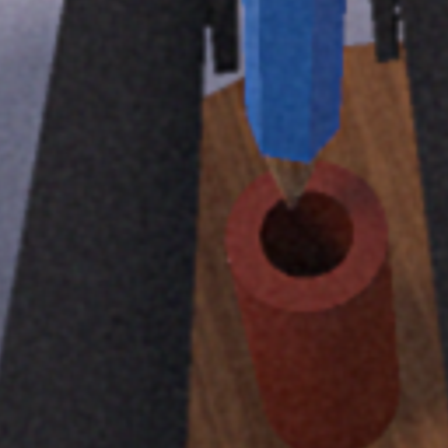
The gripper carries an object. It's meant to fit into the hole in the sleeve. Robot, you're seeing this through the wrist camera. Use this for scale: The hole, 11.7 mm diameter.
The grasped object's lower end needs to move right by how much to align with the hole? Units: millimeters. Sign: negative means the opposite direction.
1.2
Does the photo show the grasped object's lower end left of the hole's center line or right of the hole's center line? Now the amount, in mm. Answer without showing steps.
Left, 1.2 mm
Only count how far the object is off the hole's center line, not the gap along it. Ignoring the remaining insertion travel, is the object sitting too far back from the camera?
Yes.
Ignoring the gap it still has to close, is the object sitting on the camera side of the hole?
No
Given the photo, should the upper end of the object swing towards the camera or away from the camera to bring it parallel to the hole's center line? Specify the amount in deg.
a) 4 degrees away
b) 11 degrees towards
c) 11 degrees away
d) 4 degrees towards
a
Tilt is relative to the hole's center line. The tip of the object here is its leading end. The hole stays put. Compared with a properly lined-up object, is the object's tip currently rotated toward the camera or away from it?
The tip is rotated 4° away from the camera.
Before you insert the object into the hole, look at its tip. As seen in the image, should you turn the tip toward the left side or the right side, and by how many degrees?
The right side, 4 degrees
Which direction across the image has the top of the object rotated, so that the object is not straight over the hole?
Right
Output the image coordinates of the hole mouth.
[306, 233]
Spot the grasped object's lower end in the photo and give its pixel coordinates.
[291, 203]
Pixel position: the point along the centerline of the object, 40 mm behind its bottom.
[293, 50]
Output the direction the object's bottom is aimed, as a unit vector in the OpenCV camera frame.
[-0.03, 0.58, 0.81]
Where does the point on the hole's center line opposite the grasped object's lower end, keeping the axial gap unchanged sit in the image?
[304, 222]
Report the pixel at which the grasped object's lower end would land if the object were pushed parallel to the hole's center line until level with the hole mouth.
[293, 215]
